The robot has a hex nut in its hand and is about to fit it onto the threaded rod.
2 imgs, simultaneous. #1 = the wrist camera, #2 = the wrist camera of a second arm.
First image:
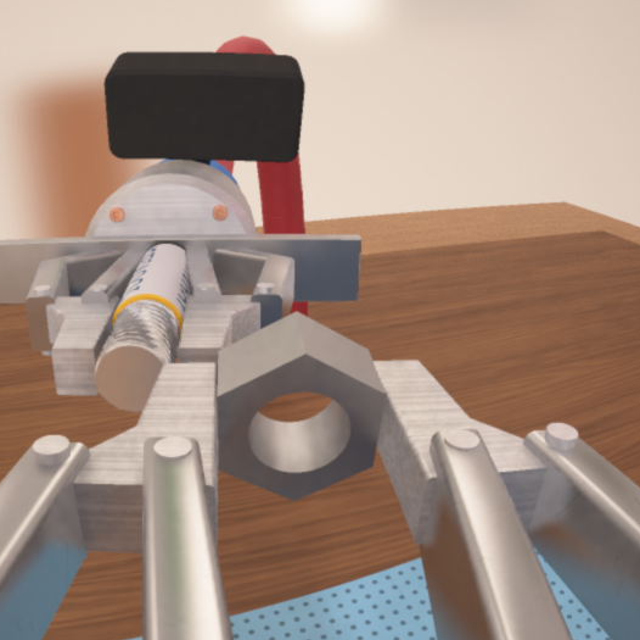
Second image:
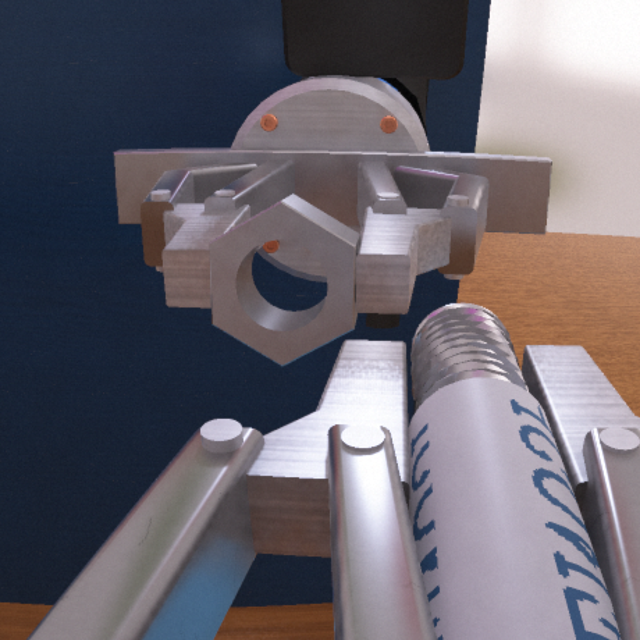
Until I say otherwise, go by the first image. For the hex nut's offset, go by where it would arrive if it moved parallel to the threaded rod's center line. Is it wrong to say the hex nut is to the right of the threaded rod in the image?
No
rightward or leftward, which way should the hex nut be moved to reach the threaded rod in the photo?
leftward
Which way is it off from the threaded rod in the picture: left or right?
Right
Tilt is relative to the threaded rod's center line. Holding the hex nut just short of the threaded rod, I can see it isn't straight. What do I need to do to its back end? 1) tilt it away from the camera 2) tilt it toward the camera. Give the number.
2
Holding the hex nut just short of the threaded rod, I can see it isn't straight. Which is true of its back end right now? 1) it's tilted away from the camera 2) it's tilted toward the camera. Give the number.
1
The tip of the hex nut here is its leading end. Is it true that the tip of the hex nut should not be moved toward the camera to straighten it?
Yes
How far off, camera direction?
6.9 mm too close to the camera.
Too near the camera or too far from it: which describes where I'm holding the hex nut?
Too near the camera.
